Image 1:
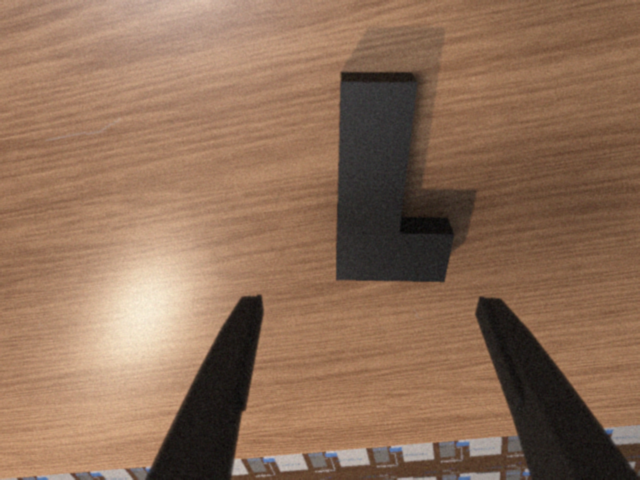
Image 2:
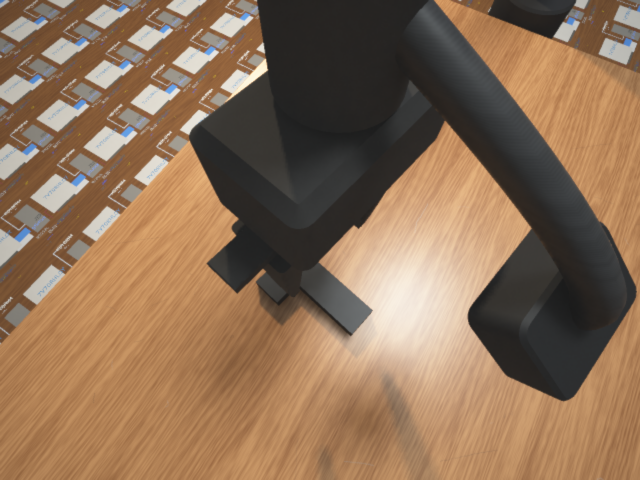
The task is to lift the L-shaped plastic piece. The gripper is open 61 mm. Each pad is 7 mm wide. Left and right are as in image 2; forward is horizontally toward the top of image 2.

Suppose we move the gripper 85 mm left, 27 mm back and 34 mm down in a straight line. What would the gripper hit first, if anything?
Nothing
